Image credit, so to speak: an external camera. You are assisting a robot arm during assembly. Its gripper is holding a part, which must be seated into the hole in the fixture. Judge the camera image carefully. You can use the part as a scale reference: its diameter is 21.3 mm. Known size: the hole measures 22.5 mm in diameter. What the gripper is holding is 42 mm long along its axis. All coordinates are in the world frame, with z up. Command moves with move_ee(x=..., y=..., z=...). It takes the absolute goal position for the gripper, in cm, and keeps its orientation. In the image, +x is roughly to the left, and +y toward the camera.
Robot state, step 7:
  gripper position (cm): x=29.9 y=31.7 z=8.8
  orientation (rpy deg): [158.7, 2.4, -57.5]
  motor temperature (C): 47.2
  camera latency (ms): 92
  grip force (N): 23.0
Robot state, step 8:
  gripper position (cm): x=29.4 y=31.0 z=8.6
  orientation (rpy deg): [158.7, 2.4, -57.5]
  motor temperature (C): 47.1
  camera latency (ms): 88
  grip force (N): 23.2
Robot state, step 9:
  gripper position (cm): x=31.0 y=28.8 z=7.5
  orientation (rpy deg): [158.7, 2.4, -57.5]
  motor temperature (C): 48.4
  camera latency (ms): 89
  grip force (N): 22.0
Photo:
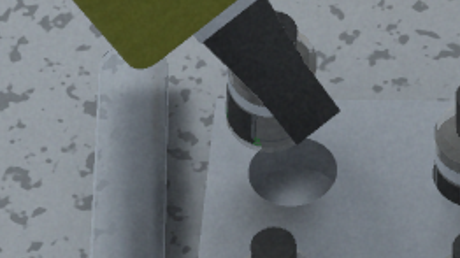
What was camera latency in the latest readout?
89 ms
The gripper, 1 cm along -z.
move_ee(x=31.0, y=28.8, z=6.5)
